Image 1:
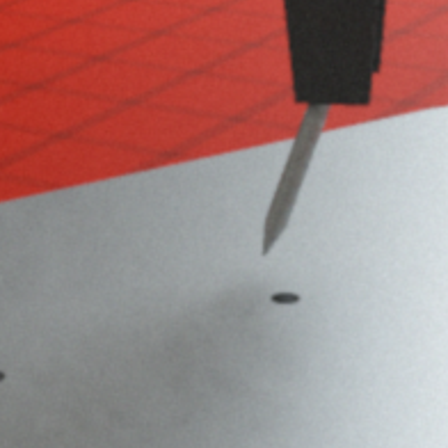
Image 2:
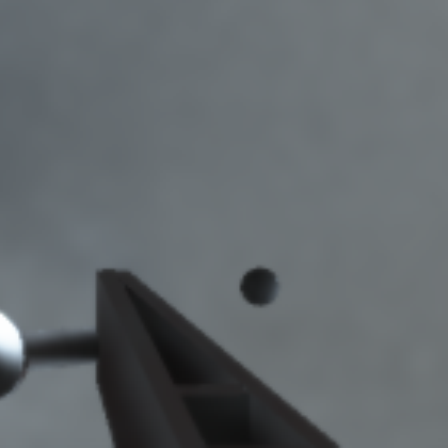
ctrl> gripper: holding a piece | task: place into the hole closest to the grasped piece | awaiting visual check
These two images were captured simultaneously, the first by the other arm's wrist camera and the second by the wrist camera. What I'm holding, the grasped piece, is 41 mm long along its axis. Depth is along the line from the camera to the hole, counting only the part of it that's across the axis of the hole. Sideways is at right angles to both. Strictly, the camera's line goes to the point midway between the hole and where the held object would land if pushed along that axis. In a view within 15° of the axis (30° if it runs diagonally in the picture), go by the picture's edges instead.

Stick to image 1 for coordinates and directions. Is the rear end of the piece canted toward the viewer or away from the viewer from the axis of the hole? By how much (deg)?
29° away
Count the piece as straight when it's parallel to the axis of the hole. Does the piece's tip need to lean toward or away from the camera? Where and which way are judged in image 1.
It needs to lean away from the camera.
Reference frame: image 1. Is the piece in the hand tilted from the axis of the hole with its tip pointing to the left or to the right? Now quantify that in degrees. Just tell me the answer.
21° left
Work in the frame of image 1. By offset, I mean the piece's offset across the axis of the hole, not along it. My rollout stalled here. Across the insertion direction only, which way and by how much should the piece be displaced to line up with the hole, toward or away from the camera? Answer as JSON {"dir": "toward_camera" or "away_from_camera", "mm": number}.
{"dir": "toward_camera", "mm": 8.4}
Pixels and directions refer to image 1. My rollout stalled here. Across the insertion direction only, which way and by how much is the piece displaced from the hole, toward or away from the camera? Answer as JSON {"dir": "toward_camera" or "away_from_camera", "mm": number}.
{"dir": "away_from_camera", "mm": 8.4}
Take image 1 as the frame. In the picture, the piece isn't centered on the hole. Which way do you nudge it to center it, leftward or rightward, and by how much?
Rightward, 2.6 mm
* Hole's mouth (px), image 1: (285, 298)
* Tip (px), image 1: (263, 255)
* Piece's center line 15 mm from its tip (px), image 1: (303, 146)
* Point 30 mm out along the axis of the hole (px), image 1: (283, 64)
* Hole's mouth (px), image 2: (260, 287)
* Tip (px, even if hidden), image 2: (180, 337)
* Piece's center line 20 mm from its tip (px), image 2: (96, 344)
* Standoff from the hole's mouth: 2.3 mm
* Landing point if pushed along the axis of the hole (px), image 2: (176, 327)
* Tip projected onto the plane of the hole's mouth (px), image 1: (263, 272)
